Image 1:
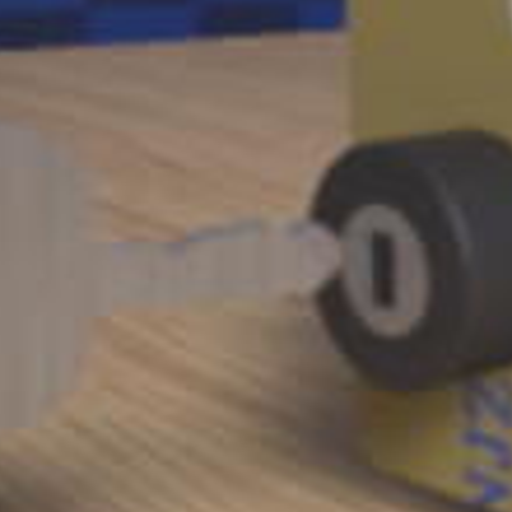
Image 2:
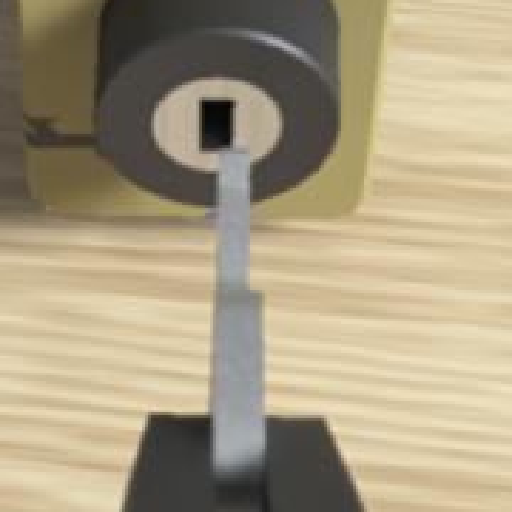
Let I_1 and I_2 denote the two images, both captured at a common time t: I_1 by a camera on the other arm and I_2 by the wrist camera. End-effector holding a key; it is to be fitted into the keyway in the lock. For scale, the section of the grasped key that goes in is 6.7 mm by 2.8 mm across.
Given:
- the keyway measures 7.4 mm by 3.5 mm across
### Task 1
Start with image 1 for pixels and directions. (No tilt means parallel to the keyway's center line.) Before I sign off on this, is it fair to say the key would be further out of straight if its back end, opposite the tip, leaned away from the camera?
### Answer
No
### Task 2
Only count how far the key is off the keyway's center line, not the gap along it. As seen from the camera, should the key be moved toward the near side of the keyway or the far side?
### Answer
far
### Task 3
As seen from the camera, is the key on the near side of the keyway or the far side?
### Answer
near
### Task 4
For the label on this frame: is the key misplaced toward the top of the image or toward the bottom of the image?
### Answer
Top
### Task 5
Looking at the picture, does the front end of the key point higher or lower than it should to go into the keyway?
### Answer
lower
